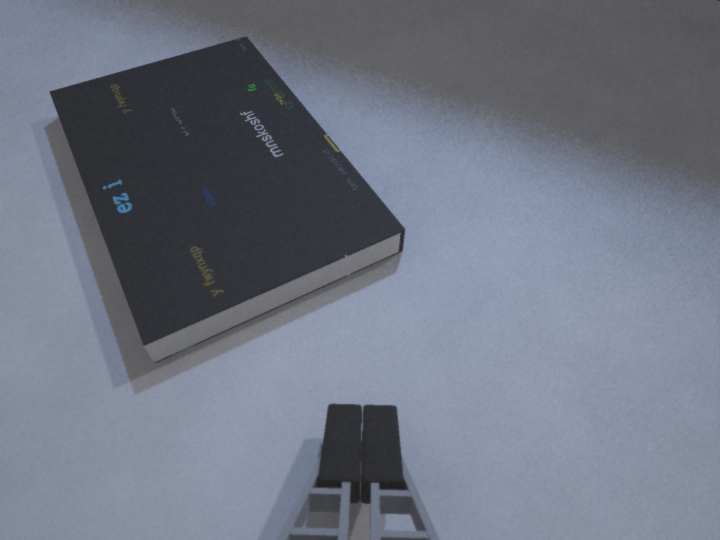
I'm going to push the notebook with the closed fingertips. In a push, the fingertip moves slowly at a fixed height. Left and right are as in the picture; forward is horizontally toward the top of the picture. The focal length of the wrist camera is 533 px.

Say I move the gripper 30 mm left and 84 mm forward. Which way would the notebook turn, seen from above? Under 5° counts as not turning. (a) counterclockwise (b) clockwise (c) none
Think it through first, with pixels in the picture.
The push goes from (362, 414) to (284, 205).
In the picture, it goes mostly up.
The center of mass is at (210, 164).
The push's line passes right of the center of mass.
Pushing up, right of the center of mass, turns it counterclockwise.
Answer: a

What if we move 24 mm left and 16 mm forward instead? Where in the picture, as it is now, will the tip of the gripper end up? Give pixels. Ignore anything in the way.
(285, 364)

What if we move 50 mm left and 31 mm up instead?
(161, 365)
